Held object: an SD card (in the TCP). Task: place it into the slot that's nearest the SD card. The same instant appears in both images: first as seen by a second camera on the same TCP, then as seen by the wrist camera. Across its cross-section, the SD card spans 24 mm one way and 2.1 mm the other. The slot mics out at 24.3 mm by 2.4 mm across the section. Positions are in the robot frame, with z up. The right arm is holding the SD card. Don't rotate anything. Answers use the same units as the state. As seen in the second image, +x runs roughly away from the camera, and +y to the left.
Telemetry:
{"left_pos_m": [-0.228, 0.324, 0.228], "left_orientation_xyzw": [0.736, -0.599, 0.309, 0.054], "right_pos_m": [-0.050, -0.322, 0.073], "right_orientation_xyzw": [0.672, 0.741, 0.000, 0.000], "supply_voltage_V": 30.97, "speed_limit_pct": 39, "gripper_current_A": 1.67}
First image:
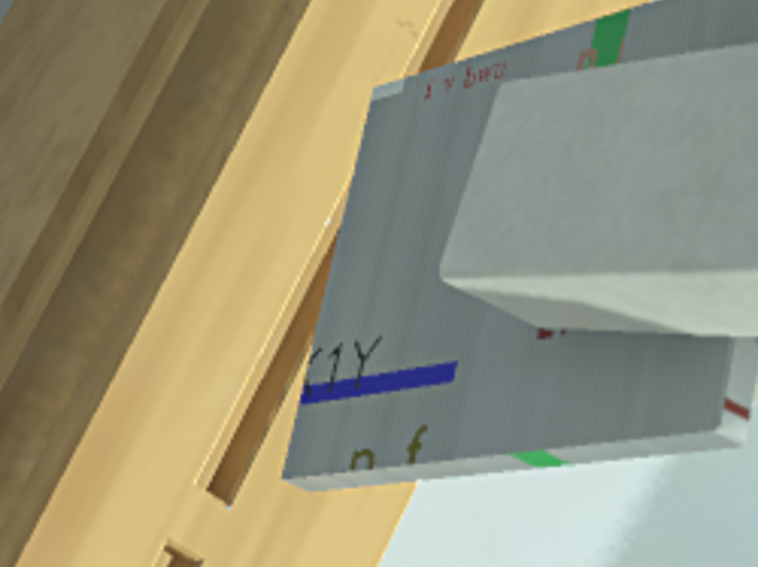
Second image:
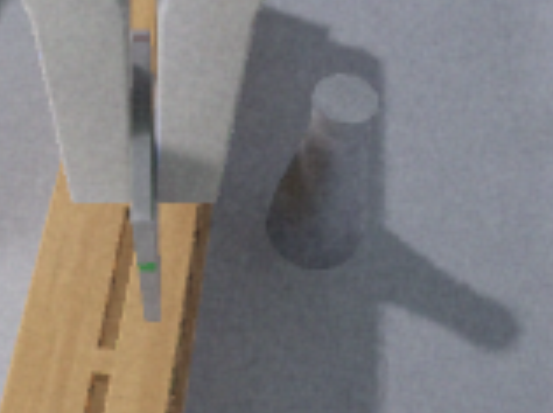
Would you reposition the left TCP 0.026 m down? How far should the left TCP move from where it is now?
[0.000, 0.000, -0.026]
